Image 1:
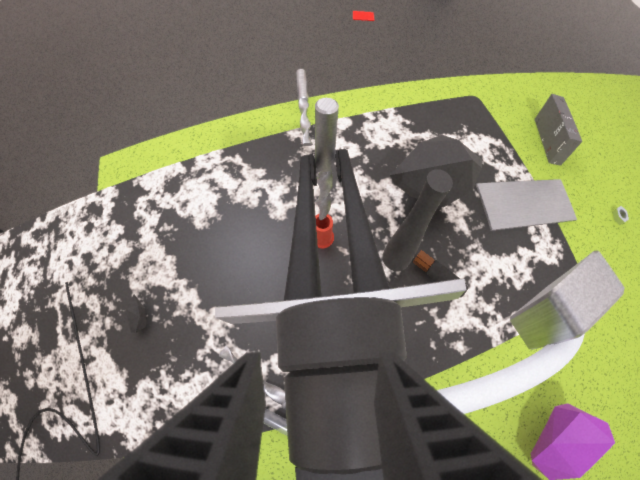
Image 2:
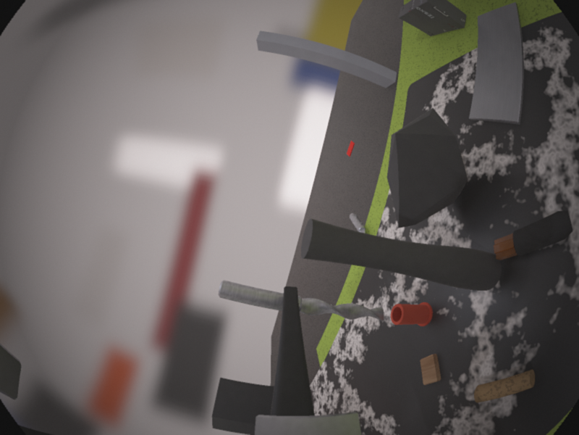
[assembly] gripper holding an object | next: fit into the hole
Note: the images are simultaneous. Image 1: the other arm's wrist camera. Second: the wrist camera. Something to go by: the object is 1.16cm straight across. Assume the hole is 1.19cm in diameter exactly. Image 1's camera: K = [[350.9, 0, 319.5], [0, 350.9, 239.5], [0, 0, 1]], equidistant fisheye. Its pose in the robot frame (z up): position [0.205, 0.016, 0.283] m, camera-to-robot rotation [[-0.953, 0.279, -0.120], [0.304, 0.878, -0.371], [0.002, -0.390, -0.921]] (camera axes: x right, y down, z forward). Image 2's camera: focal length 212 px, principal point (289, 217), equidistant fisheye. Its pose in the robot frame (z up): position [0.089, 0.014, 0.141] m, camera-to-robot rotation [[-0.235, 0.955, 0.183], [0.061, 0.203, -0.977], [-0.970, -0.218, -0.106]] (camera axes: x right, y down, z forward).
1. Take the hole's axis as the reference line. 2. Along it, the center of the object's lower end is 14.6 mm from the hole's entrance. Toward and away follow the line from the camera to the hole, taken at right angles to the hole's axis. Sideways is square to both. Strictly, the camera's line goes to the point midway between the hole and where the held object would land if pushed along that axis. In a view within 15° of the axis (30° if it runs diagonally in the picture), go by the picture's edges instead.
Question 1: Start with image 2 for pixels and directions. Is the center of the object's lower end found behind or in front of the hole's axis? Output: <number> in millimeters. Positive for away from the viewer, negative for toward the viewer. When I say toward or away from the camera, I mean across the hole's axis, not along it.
0.0

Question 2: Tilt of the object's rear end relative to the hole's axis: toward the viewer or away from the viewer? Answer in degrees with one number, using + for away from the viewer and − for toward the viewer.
0
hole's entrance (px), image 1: (322, 222)
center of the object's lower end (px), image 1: (322, 213)
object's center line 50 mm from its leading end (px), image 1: (324, 177)
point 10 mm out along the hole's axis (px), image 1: (322, 216)
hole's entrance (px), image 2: (396, 314)
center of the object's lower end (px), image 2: (381, 313)
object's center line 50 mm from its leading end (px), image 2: (319, 307)
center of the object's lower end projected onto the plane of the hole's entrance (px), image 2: (396, 314)
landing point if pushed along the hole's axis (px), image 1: (322, 222)
